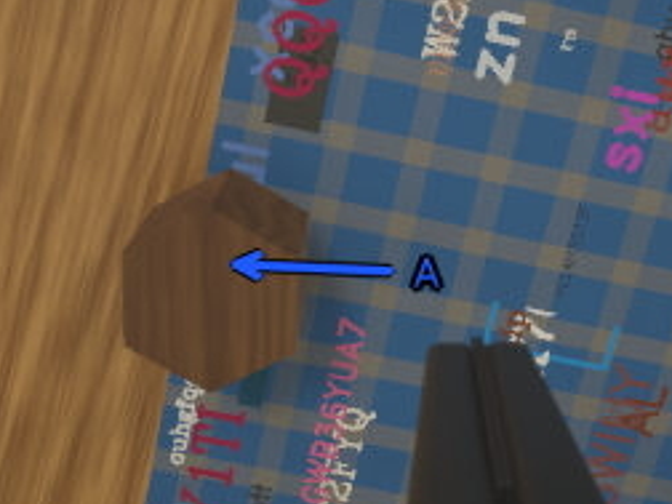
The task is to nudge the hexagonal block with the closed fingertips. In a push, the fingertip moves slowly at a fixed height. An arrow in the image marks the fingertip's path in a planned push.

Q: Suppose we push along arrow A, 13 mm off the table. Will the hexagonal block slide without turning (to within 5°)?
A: Yes

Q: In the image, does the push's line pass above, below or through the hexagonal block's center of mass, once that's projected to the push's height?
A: Through it

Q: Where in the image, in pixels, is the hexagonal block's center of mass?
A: (221, 276)

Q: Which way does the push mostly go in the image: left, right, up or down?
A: left
